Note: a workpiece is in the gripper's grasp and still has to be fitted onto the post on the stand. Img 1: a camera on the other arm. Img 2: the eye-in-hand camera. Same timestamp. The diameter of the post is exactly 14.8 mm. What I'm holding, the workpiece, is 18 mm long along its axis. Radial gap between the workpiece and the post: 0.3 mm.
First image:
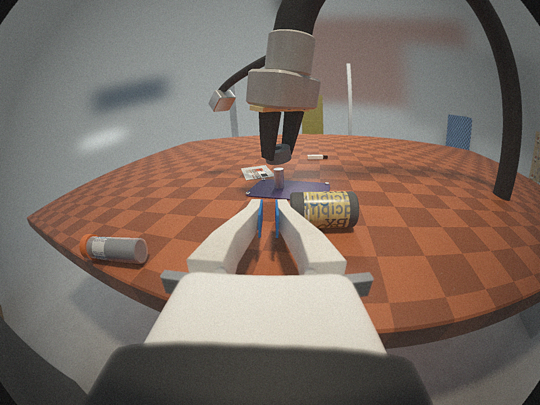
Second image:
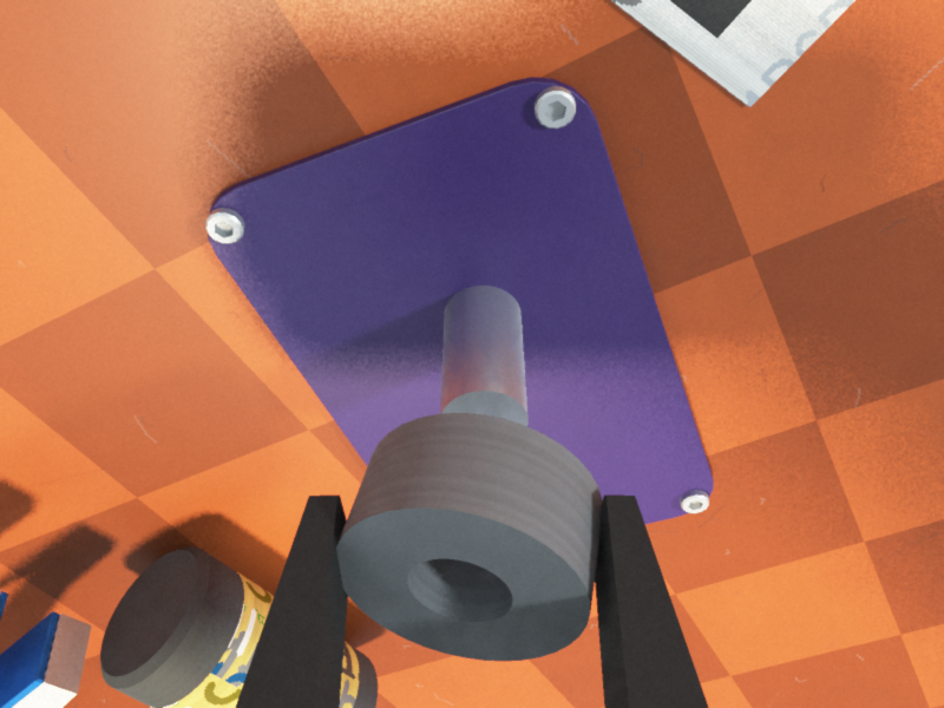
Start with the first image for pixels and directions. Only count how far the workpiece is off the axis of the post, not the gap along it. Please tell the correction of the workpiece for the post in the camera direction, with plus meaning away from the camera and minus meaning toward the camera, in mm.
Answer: +1.1 mm

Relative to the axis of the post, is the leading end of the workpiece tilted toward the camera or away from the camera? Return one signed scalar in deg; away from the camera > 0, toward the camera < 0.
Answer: 10

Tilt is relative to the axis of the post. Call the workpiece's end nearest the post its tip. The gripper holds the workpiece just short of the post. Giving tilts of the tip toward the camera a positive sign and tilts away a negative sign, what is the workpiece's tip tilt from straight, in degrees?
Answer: -10°

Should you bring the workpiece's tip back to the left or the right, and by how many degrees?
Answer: The left, 7°
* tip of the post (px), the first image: (278, 168)
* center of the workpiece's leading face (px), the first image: (278, 159)
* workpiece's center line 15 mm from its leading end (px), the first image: (277, 149)
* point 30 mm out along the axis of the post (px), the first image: (277, 148)
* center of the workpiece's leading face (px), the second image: (484, 495)
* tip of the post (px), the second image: (484, 422)
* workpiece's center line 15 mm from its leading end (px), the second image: (463, 575)
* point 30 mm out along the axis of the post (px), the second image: (486, 574)
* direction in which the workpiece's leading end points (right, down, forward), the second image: [0.21, -0.66, 0.72]
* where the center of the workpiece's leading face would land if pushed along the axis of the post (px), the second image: (483, 428)
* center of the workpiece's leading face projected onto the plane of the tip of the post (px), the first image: (279, 169)

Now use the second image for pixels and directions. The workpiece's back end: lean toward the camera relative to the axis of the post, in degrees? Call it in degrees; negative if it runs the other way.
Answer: -1
